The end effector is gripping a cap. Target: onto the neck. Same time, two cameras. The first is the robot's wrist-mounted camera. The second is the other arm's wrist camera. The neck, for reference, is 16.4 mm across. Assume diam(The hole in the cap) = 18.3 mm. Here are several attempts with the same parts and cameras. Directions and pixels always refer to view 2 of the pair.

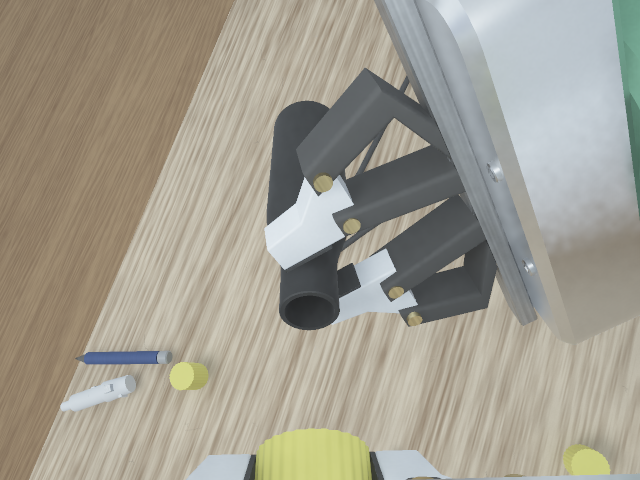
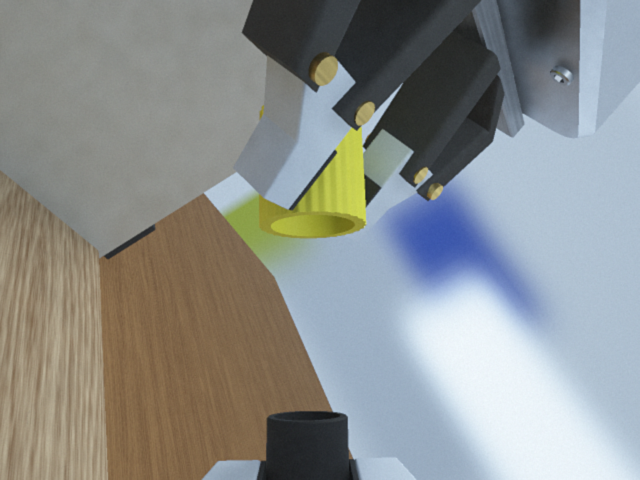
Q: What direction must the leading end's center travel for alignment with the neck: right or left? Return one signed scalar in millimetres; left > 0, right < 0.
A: 1.5
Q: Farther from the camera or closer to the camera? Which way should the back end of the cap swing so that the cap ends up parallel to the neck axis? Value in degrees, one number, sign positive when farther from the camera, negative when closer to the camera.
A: 0
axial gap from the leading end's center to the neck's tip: 39.1 mm

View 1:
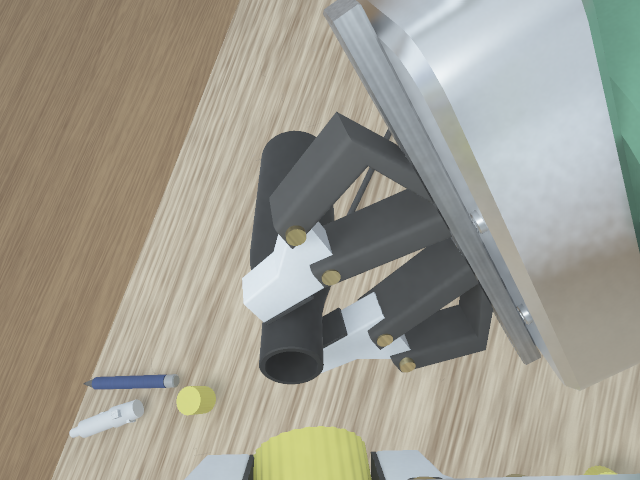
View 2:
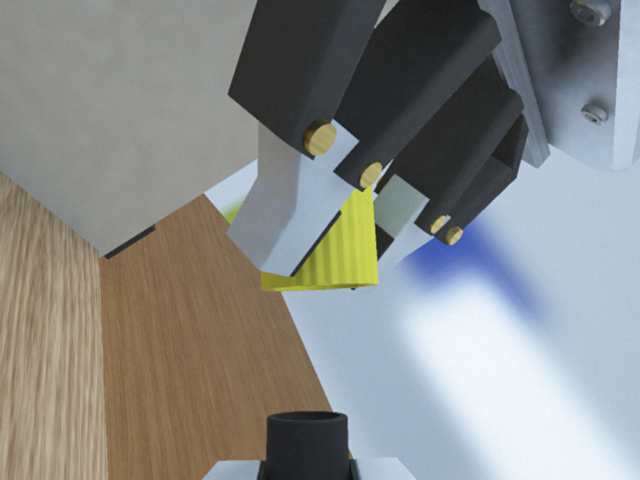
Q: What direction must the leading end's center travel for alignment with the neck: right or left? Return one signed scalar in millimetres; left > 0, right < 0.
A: 2.8
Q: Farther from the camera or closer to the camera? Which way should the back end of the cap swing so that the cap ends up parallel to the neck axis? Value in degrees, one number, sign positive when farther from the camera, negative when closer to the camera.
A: 4
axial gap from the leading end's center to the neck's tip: 25.0 mm

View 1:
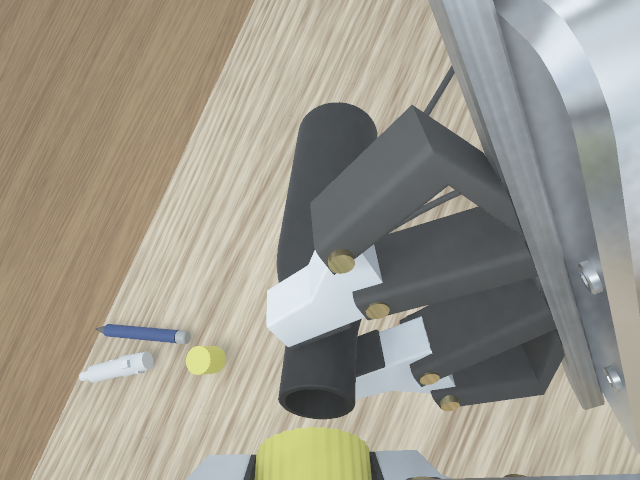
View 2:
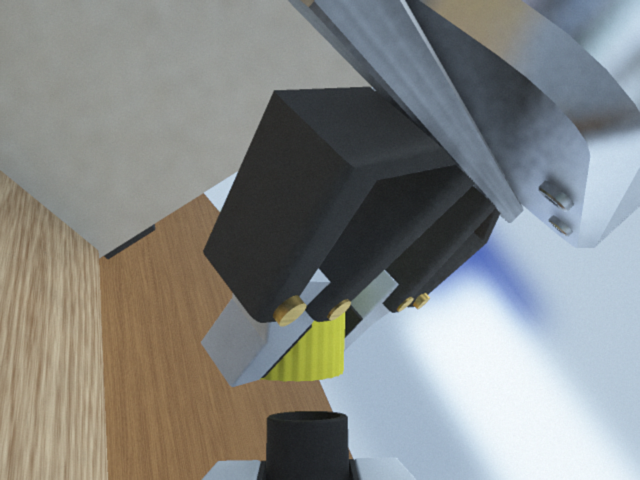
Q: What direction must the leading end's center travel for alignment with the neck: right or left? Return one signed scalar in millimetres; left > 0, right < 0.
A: -3.9
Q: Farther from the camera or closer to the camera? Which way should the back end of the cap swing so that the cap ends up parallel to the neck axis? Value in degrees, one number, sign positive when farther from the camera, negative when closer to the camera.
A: 8
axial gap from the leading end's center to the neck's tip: 8.8 mm

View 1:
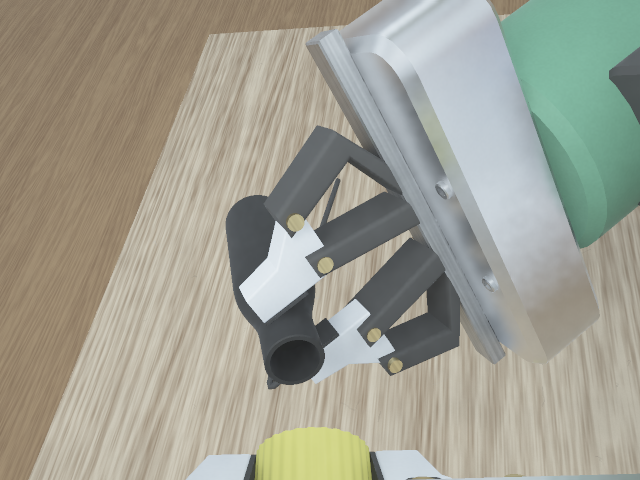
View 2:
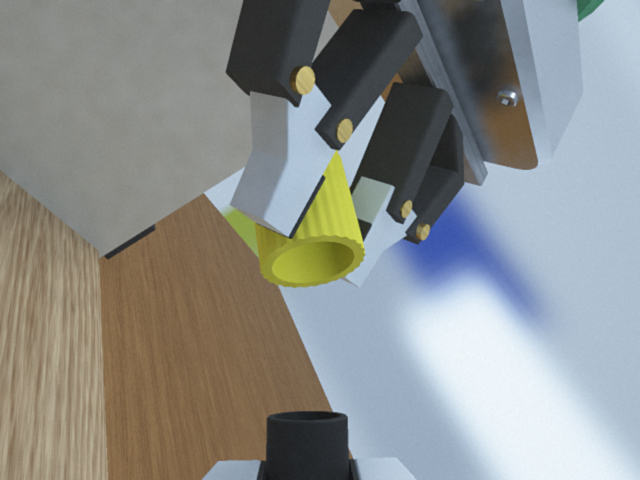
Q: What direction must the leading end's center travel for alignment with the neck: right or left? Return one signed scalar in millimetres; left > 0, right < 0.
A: 1.6
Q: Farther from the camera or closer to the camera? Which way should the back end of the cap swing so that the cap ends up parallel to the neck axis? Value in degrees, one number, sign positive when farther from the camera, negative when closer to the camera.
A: -18
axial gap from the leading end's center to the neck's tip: 31.3 mm

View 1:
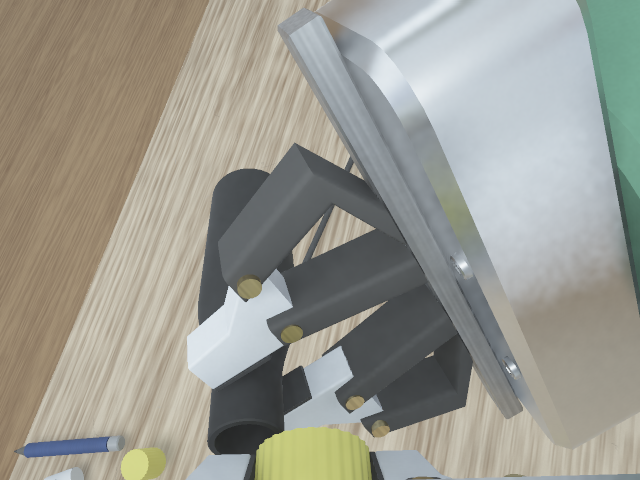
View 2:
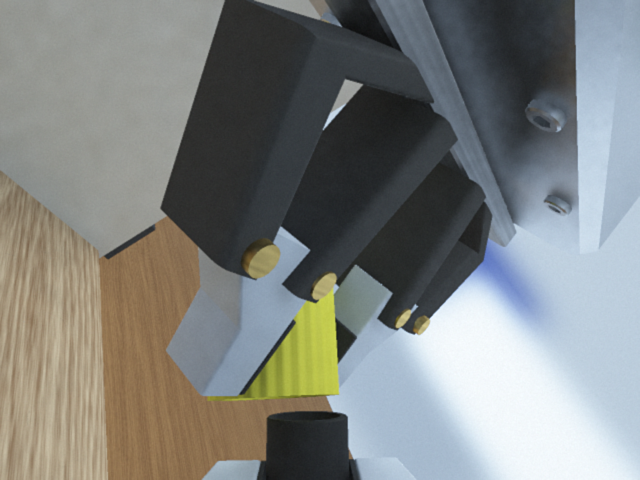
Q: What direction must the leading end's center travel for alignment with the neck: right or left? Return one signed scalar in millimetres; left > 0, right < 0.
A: -6.2
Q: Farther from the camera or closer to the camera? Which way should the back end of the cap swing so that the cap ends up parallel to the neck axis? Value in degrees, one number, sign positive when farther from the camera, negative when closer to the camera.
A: -6
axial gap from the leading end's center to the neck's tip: 4.7 mm
